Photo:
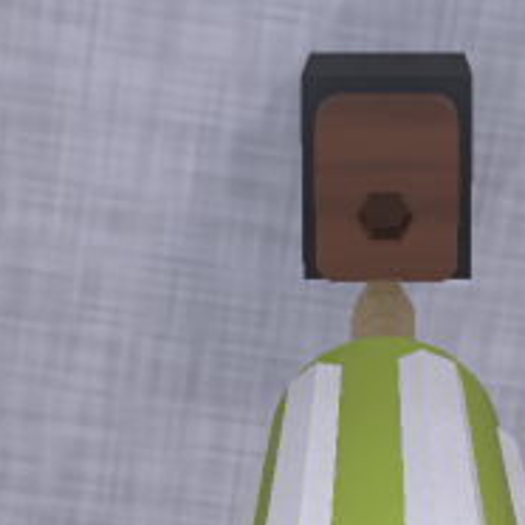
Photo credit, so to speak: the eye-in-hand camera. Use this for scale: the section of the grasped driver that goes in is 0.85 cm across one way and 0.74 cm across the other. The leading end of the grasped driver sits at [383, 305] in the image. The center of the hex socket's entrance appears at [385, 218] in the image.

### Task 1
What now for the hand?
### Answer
It's lined up and straight, so guide it straight in.
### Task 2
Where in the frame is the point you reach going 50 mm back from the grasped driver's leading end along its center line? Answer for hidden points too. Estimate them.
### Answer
[385, 438]
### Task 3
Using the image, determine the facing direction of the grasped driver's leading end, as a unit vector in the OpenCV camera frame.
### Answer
[-0.01, -0.21, 0.98]
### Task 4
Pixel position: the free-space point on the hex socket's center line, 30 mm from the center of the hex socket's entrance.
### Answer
[384, 264]
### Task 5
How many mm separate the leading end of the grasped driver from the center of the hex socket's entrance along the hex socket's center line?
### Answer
Can't tell exactly when looking along the axis: roughly 45 to 73 mm. A side view would settle it.
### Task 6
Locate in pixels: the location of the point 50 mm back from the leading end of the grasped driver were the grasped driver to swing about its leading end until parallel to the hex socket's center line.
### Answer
[381, 439]
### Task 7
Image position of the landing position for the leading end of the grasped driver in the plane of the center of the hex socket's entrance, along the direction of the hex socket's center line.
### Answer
[384, 219]
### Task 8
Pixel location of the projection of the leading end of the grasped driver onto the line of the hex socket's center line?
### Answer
[383, 304]
